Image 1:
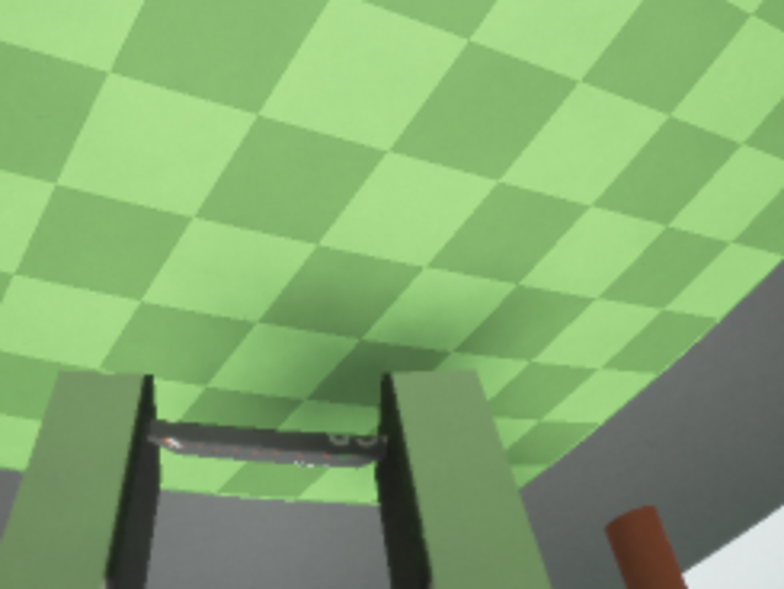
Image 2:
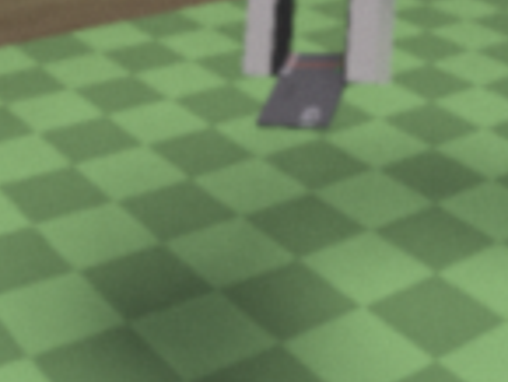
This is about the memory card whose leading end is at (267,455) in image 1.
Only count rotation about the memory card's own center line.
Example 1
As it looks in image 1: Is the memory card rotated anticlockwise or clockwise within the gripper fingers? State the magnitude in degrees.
Clockwise, 4.6°
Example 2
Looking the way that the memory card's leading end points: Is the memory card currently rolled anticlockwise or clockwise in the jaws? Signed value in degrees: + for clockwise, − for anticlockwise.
+4.6
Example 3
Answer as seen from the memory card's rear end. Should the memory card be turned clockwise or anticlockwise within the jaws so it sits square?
Anticlockwise
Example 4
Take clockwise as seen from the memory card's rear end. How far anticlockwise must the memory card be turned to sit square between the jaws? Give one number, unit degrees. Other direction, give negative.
+4.6
